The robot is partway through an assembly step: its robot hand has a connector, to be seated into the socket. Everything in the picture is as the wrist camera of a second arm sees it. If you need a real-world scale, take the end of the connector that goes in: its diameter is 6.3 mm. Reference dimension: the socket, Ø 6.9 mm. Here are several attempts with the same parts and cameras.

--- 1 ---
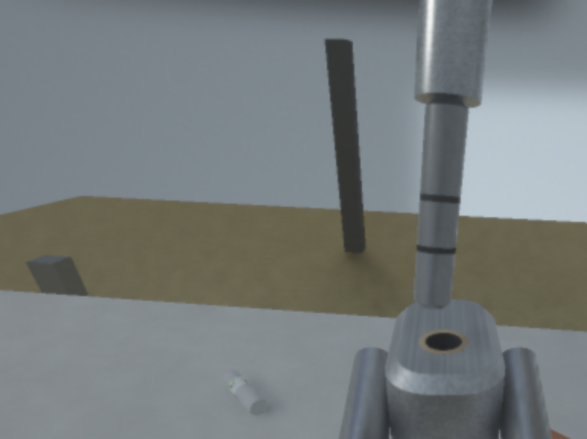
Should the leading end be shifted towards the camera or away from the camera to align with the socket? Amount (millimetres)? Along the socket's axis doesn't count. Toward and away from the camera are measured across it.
away, 2.6 mm
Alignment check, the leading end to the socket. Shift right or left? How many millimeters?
right, 2.0 mm

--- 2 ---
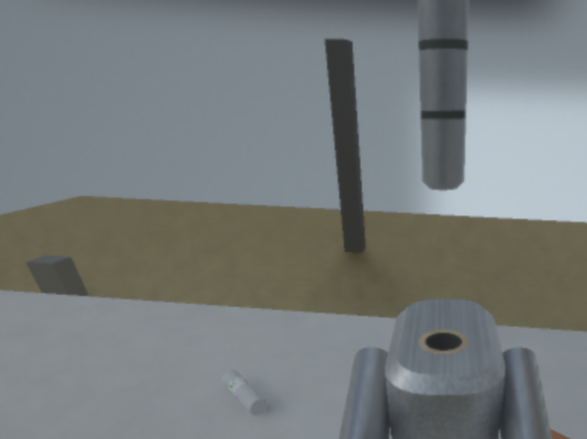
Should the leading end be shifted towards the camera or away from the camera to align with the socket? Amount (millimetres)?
0.0 mm
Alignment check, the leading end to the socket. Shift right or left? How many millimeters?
0.0 mm

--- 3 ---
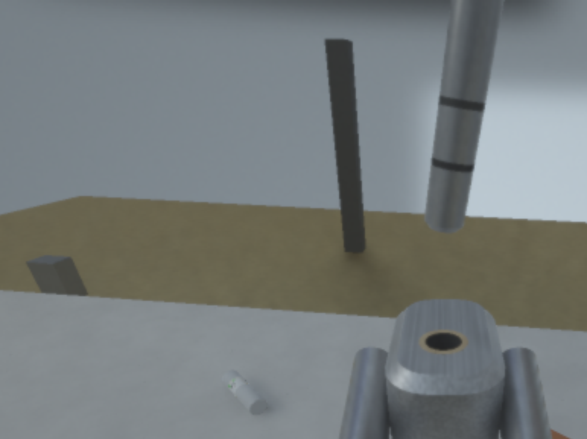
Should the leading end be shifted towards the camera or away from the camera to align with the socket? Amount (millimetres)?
0.0 mm
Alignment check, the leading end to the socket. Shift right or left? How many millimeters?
0.0 mm

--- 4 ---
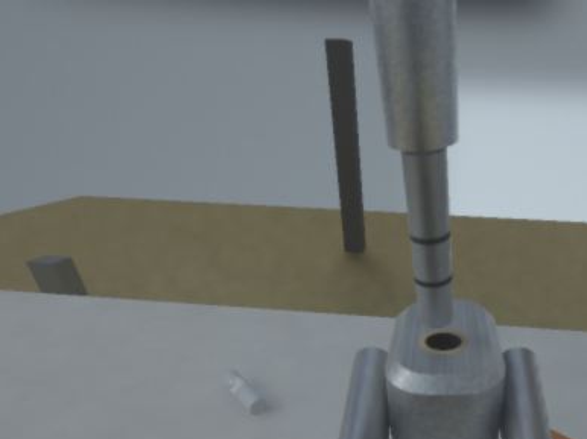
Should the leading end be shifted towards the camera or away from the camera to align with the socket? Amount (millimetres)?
towards, 1.0 mm
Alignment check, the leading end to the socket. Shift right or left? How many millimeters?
right, 1.2 mm

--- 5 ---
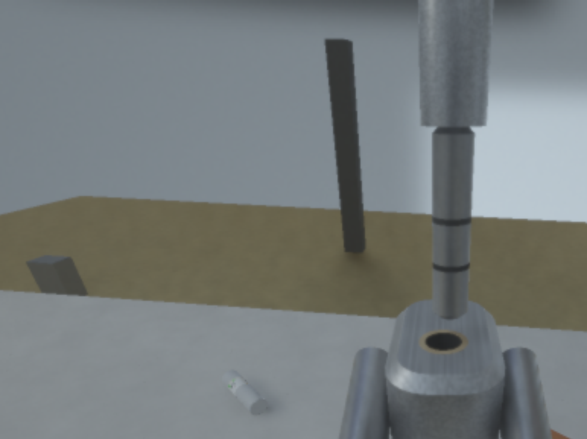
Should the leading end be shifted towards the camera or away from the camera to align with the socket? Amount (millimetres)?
towards, 1.8 mm
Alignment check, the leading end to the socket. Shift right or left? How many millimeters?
left, 1.2 mm

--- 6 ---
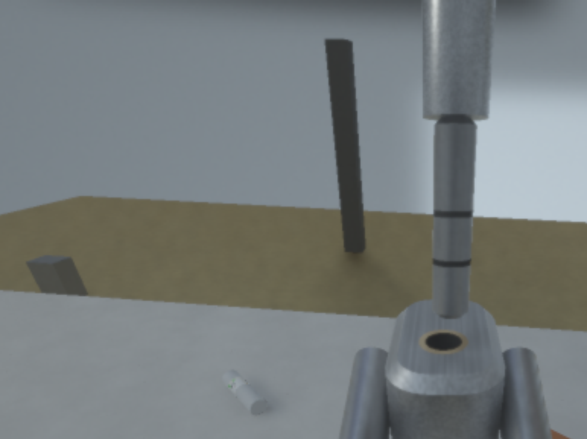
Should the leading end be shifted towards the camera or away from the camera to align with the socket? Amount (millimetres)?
away, 1.0 mm
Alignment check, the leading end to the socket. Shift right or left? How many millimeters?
left, 1.2 mm

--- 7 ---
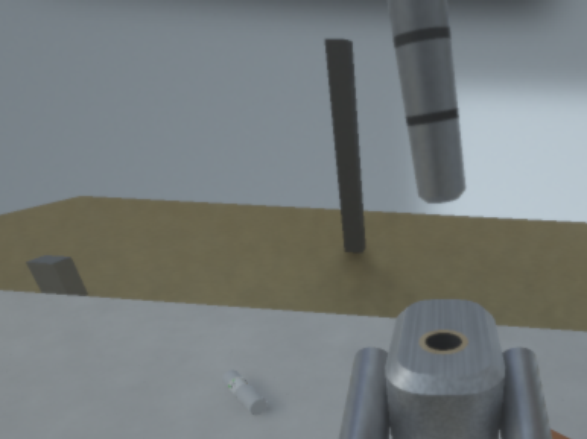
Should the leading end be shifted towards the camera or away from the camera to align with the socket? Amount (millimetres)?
away, 9.1 mm
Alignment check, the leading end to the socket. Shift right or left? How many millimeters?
right, 0.1 mm

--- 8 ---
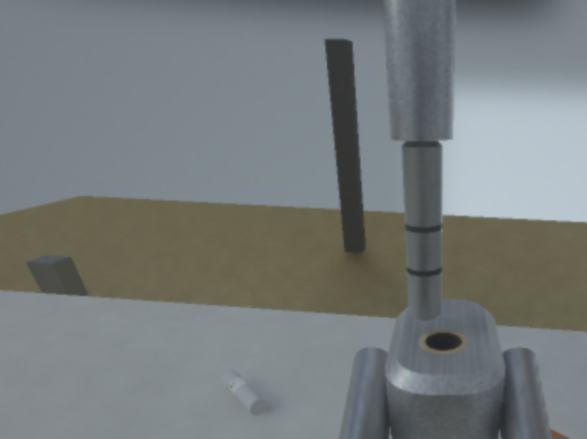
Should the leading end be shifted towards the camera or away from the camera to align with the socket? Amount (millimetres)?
towards, 5.1 mm
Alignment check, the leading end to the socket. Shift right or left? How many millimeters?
right, 3.4 mm
